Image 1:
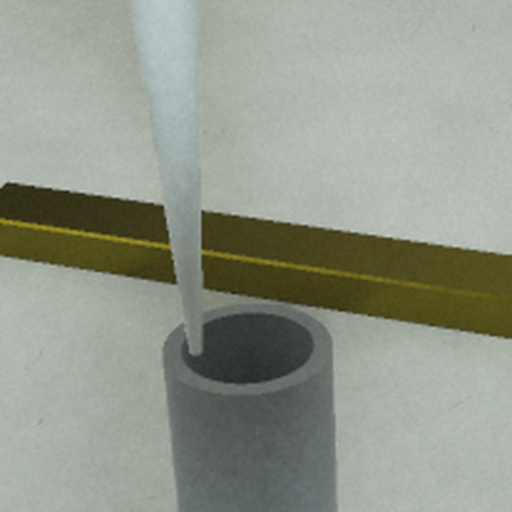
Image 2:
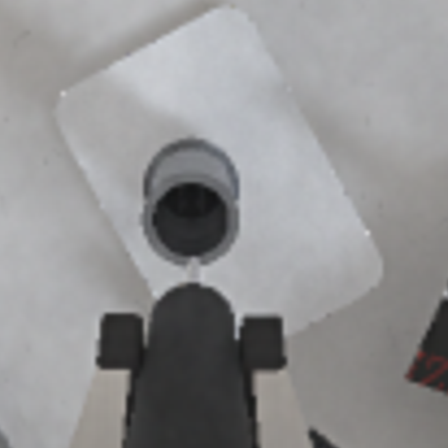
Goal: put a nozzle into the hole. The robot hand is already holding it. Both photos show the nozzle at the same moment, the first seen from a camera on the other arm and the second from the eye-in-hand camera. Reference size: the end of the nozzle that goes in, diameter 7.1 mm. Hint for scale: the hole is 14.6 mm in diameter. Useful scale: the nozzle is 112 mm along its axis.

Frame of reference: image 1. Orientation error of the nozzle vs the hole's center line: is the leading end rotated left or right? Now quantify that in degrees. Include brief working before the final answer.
Leading end at (196, 351)
30 mm back along its center line: (171, 83)
If it were straight, that would be at (172, 84)
The difference has a component of 1.2 px left
At about 10.68 px/mm, that's 1.2 / 10.68 = 0.1 mm
Its rear end leans asin(0.1 / 30) = 0° that way
=> 0°
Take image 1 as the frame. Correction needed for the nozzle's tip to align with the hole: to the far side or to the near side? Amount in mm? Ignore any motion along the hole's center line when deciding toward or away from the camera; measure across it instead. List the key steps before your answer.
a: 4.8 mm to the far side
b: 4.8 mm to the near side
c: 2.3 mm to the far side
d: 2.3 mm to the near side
Leading end at (196, 351), hole at (247, 347)
Gap along the axis ≈ 3.0 mm
Pushed straight in, it lands at (198, 374)
Its miss has a component of 24.0 px to the near side
Scale that way ≈ 5.01 px/mm
Offset = 24.0 / 5.01 = 4.8 mm
=> a
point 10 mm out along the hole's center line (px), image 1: (242, 267)
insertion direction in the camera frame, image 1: [0.02, 0.85, 0.52]
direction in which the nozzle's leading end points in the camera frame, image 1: [0.03, 0.86, 0.52]
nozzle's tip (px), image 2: (194, 260)
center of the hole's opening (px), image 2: (191, 219)
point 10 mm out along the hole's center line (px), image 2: (190, 229)
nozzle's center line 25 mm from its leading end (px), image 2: (193, 291)
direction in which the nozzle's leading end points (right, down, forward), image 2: [-0.02, 0.08, 1.00]
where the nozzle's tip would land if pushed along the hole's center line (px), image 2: (194, 257)
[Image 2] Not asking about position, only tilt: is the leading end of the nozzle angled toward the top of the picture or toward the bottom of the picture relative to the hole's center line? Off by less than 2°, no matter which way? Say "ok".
ok
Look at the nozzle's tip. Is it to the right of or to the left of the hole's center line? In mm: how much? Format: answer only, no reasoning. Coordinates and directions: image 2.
0.6 mm right
